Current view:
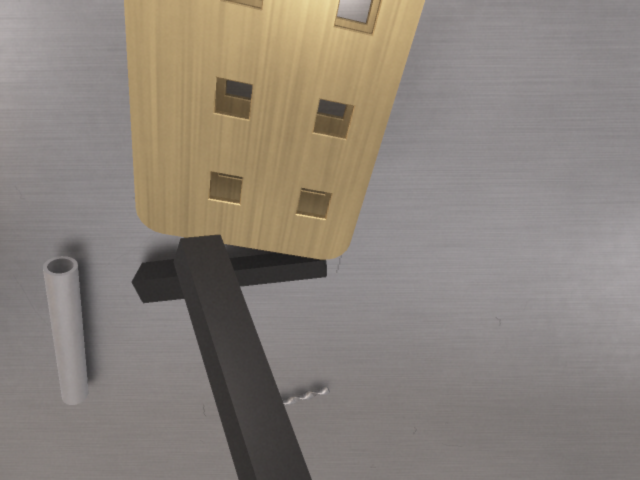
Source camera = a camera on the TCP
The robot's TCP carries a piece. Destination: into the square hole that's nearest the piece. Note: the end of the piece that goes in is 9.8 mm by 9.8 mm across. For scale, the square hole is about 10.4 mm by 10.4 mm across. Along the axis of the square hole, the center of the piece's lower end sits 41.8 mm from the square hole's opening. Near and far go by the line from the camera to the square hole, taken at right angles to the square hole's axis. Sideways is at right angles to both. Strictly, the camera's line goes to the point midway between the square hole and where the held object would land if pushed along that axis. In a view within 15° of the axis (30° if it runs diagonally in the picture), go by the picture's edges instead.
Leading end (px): (196, 246)
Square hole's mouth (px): (225, 188)
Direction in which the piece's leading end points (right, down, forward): [-0.40, -0.80, 0.44]
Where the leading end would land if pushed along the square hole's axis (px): (226, 171)
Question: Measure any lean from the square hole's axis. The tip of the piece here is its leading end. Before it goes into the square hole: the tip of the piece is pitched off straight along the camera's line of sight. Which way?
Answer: Toward the lens
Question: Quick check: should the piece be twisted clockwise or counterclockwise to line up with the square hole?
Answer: counterclockwise
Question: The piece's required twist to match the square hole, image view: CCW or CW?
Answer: CCW
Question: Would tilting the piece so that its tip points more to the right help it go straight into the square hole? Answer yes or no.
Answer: yes
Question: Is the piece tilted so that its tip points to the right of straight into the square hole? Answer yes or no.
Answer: no
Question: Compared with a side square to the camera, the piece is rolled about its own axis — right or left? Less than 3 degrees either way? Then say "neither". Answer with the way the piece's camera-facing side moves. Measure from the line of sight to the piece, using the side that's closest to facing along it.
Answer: Right
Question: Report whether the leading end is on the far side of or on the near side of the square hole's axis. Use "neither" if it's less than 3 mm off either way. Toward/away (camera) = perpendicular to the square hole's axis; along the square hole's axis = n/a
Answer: Near side
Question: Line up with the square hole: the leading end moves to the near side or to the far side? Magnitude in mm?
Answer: Far side, 6.4 mm
